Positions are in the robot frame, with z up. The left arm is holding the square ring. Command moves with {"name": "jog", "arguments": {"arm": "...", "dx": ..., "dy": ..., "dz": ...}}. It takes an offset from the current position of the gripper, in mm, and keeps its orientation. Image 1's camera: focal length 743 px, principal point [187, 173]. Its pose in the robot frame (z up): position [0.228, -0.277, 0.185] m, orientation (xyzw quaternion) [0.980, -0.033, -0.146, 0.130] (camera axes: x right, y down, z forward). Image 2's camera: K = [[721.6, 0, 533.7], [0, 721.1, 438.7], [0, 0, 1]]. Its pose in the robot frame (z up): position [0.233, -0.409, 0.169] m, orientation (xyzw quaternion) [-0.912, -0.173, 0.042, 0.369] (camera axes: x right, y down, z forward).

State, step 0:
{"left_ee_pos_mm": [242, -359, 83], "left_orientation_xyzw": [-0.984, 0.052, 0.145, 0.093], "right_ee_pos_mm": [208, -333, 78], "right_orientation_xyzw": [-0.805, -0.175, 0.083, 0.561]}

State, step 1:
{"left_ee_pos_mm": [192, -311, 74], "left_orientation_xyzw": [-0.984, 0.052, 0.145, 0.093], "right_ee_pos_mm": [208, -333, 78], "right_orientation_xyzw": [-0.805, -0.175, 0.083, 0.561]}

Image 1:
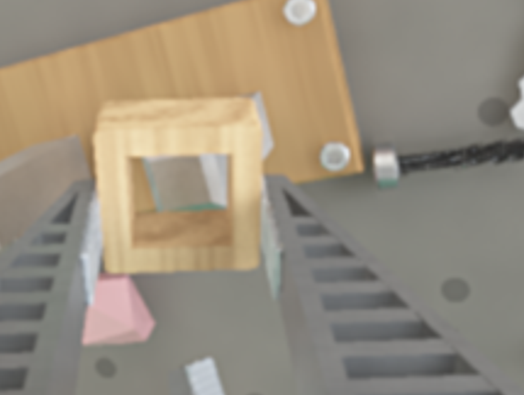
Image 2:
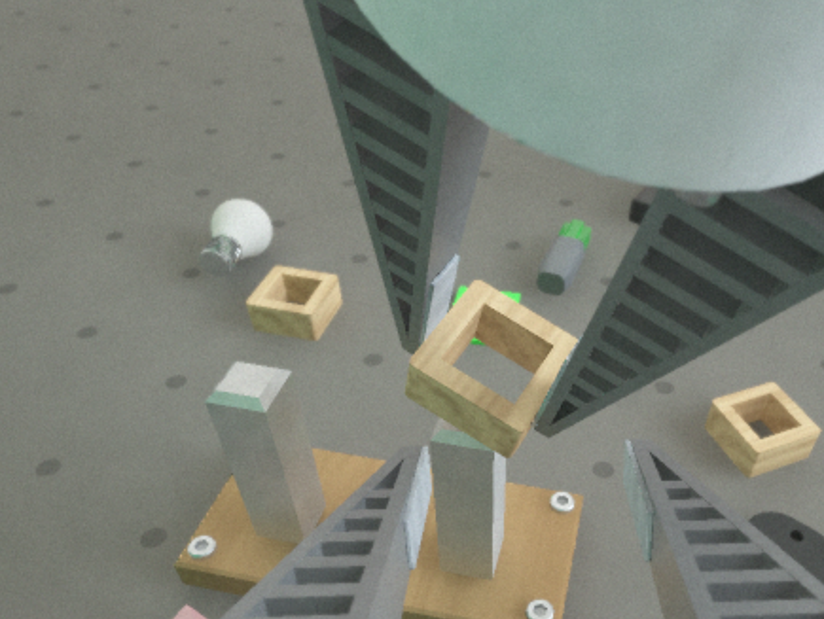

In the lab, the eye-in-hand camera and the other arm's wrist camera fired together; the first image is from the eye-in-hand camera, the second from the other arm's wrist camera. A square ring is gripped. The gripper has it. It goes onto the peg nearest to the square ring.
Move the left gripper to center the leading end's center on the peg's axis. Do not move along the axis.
{"name": "jog", "arguments": {"arm": "left", "dx": -2, "dy": -4, "dz": 0}}
